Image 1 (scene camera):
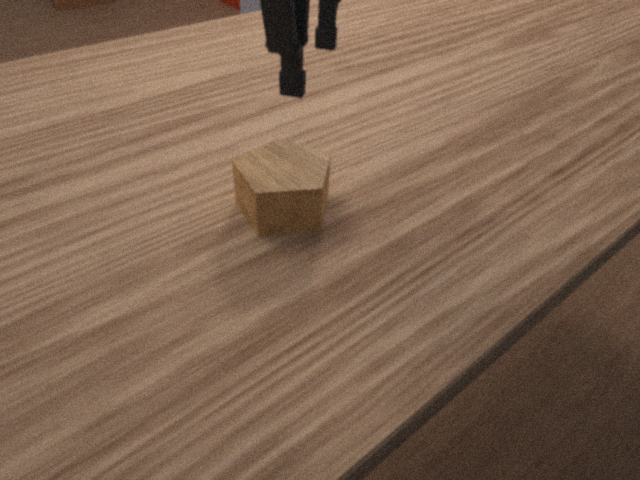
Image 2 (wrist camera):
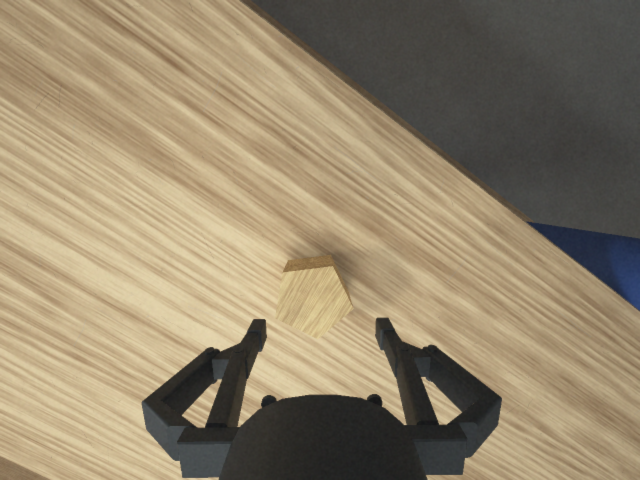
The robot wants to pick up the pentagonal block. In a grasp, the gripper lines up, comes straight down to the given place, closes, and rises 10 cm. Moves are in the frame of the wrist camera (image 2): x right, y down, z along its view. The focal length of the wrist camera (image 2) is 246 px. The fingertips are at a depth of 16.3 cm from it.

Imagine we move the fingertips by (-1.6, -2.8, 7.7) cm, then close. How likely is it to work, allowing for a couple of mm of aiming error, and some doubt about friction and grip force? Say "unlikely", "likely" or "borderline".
unlikely

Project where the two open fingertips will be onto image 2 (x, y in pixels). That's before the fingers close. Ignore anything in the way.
(267, 271) and (341, 270)

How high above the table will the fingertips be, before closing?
4.9 cm

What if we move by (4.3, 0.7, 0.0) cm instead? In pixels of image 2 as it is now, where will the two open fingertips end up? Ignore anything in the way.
(331, 339) and (440, 338)

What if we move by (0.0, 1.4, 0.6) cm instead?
(268, 345) and (373, 344)
